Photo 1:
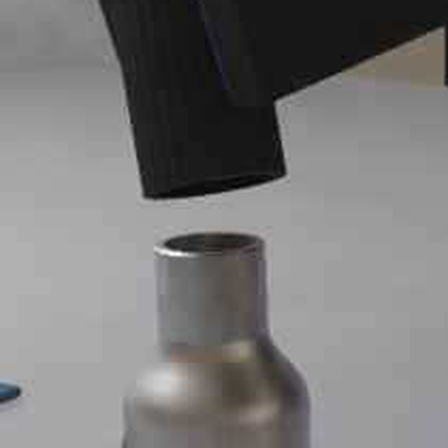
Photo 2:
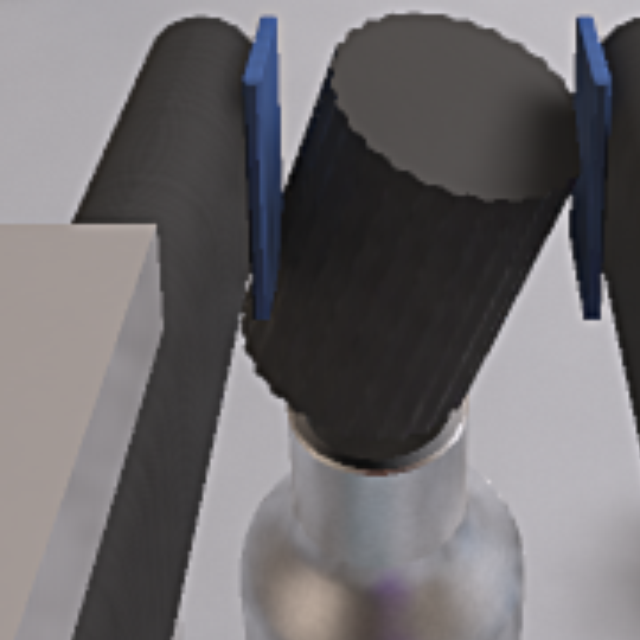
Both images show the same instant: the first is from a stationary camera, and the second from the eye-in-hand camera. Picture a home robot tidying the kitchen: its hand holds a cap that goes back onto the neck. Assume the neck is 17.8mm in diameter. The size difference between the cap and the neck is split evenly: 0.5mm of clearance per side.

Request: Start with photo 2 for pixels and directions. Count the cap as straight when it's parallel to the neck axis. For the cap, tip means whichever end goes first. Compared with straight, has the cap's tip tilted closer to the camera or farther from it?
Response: Farther from the camera.

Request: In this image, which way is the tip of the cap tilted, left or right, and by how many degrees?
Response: Left, 18 degrees

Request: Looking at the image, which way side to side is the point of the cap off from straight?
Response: Left

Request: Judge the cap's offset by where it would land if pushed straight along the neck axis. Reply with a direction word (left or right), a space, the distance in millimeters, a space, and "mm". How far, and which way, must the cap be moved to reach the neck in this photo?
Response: right 1.7 mm

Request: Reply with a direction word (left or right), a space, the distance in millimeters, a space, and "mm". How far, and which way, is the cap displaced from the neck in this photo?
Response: left 1.7 mm
